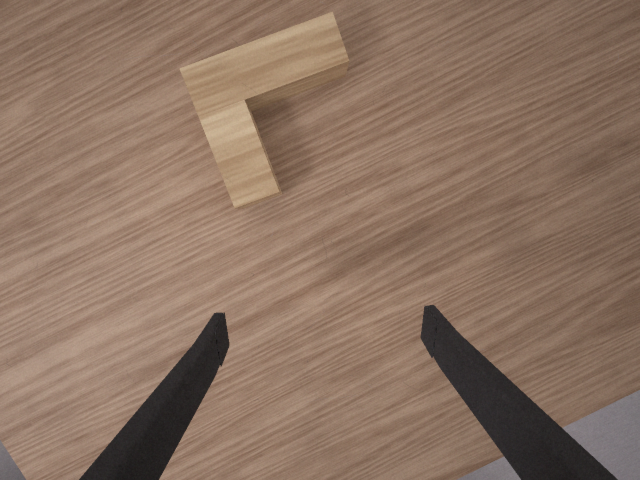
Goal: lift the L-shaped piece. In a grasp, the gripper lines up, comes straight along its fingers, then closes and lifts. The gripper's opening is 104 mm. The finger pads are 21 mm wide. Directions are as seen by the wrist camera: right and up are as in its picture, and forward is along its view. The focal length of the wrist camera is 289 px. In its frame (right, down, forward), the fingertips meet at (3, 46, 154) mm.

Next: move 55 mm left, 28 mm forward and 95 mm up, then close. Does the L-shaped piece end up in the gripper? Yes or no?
Yes

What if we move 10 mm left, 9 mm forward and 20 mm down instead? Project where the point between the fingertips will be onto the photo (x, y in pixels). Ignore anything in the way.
(308, 356)

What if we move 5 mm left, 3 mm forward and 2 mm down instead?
(315, 328)
